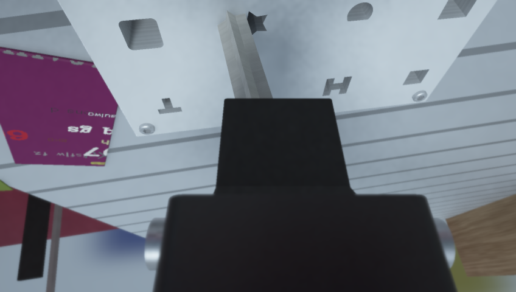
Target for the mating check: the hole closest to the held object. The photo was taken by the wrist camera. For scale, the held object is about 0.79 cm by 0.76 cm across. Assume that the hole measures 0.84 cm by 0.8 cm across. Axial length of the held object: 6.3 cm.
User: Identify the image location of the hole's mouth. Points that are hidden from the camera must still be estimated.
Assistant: (254, 24)

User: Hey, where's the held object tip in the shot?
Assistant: (232, 23)

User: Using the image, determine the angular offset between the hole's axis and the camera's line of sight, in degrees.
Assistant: 39°

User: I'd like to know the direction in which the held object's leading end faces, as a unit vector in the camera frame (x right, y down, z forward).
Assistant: [-0.22, -0.82, 0.53]

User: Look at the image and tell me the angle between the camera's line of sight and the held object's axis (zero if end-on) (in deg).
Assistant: 36°

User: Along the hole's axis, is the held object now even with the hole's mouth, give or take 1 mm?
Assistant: yes

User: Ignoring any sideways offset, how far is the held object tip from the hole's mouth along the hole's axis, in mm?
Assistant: 0 mm

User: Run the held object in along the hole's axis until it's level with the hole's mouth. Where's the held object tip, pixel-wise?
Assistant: (232, 22)

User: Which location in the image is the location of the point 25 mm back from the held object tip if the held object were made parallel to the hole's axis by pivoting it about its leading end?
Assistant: (245, 95)

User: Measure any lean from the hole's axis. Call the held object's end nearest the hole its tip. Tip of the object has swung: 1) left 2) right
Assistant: 1

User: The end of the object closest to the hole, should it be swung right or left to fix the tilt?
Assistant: It should be swung right.

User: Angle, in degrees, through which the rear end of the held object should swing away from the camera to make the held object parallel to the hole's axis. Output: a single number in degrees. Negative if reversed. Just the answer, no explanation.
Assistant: 1

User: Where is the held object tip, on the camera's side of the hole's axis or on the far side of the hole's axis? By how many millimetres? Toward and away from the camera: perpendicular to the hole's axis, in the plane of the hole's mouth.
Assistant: camera's side, 2 mm

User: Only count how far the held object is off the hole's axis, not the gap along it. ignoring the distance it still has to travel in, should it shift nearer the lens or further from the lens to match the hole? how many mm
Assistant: further from the lens, 2 mm
